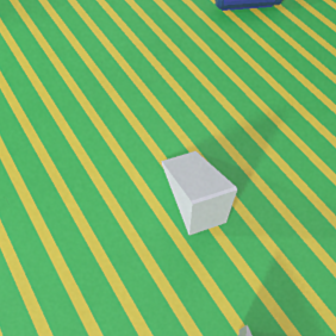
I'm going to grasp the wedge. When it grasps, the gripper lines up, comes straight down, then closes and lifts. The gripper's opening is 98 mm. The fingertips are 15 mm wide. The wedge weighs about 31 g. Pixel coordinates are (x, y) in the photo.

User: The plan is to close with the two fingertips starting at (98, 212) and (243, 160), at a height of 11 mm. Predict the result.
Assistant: It's held firmly, and lifts cleanly.
